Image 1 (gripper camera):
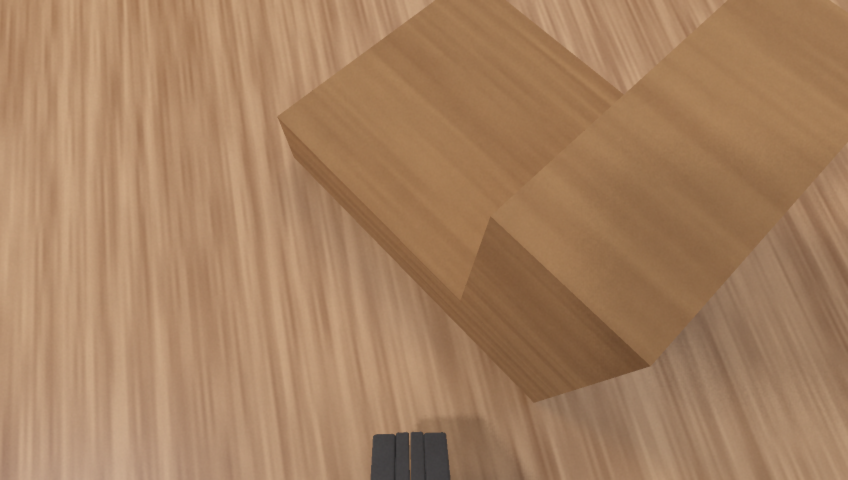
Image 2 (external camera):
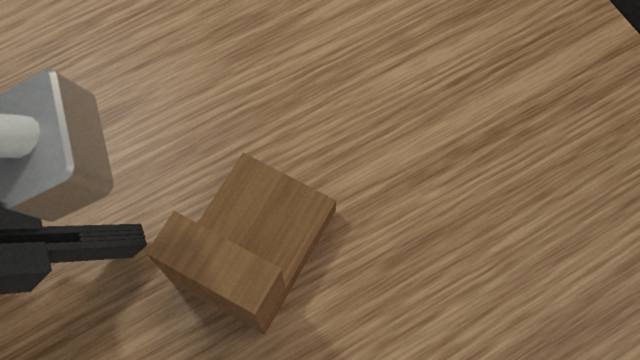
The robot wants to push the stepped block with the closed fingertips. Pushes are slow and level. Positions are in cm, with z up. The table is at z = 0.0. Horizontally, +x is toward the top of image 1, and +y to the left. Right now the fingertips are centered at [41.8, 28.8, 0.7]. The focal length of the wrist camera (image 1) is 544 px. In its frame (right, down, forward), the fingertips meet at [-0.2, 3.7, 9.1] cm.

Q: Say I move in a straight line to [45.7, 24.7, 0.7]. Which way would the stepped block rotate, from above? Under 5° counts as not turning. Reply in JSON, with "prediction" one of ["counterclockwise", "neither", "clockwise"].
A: {"prediction": "counterclockwise"}
